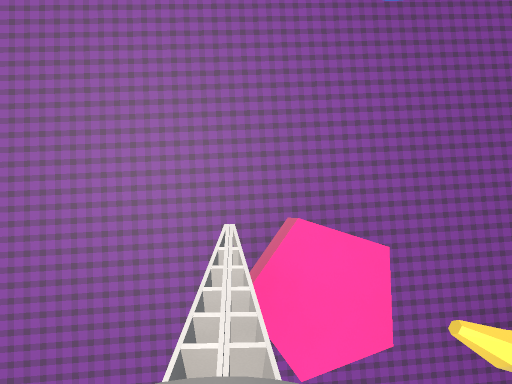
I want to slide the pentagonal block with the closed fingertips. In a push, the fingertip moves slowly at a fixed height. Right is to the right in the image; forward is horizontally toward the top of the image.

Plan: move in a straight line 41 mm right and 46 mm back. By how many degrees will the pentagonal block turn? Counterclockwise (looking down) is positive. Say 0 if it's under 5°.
51

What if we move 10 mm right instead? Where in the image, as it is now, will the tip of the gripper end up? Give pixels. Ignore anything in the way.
(247, 230)

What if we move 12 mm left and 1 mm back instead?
(206, 232)
